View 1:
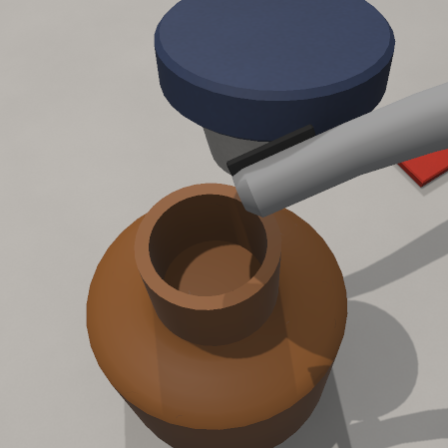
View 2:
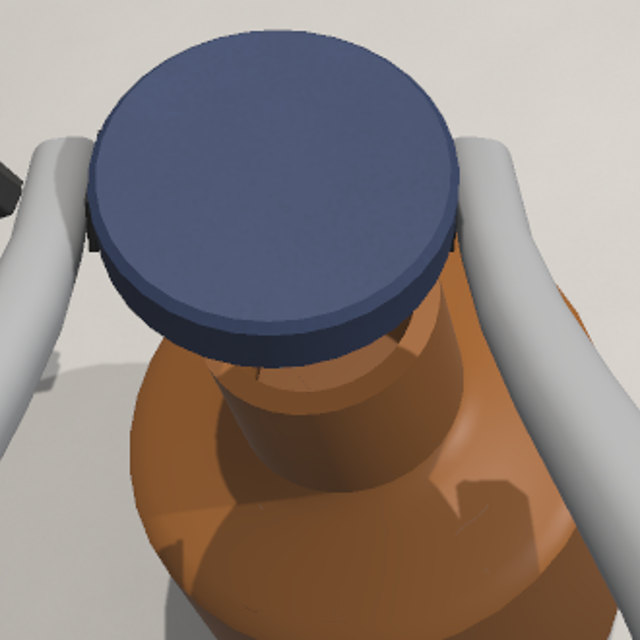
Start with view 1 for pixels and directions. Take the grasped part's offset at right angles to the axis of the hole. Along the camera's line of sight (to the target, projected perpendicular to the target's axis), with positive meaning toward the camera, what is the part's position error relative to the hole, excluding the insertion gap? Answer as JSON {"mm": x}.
{"mm": -4.2}
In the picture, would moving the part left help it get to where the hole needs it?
Yes
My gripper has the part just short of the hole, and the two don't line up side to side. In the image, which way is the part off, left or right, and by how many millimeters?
Right, 14.8 mm
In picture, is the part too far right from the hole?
Yes
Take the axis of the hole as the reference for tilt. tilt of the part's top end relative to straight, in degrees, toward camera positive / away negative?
-13°
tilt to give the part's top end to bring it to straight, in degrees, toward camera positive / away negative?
+13°
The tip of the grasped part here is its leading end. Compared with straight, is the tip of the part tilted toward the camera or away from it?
The tip is tilted 13° toward the camera.
